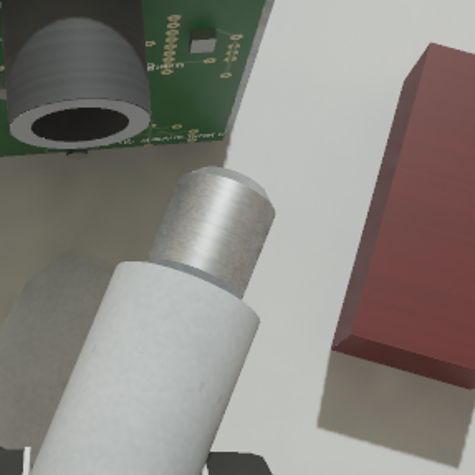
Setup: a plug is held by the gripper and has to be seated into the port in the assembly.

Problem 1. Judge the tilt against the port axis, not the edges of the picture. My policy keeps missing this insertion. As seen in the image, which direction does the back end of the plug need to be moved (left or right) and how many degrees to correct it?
Right, 26 degrees

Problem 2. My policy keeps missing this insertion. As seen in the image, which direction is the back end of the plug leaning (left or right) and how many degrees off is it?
Left, 26 degrees

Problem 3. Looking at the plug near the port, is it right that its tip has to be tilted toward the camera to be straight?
Yes

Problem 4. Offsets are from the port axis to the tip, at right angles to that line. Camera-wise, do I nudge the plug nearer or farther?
farther

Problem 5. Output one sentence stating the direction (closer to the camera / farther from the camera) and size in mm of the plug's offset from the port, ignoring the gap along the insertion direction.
The plug is 6.0 mm closer to the camera.

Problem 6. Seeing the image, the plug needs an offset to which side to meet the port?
The left

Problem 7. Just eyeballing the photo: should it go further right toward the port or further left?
It should go further left.
